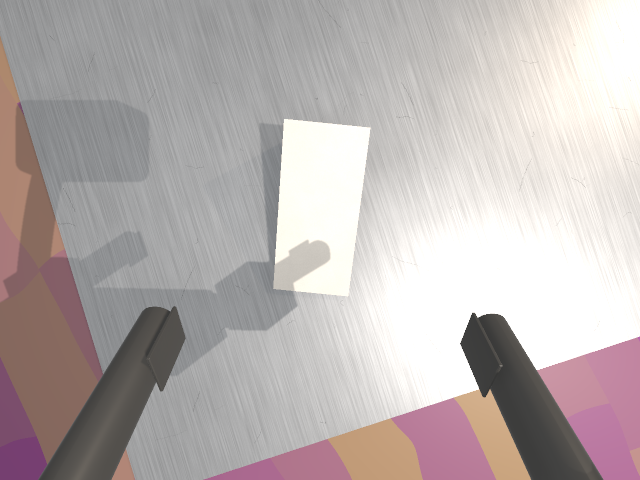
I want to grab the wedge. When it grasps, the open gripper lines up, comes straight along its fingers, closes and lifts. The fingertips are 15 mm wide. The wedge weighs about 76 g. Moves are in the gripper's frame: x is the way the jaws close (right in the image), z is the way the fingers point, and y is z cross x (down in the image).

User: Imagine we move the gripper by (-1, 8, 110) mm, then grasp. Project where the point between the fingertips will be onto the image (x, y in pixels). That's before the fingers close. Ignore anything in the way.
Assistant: (321, 197)

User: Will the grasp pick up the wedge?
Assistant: Yes.
